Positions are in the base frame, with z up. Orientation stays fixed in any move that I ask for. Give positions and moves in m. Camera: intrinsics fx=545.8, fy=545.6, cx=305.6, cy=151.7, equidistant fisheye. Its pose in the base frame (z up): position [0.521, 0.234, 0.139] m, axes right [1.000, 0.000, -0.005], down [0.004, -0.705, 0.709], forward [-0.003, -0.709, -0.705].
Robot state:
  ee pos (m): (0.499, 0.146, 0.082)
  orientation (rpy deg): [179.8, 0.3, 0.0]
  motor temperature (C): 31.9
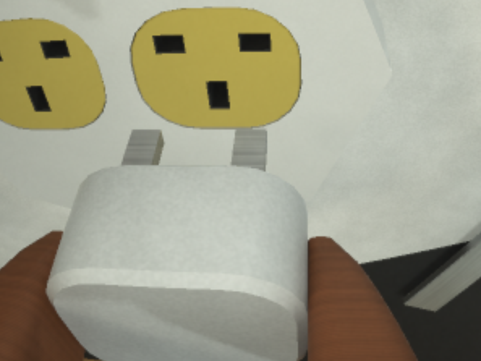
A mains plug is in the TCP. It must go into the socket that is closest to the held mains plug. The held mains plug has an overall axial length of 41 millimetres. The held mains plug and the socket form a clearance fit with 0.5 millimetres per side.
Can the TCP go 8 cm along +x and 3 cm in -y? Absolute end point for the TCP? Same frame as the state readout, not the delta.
(0.579, 0.116, 0.082)

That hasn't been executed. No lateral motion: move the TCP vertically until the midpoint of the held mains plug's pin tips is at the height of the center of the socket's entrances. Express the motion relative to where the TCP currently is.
(0.000, 0.000, -0.032)
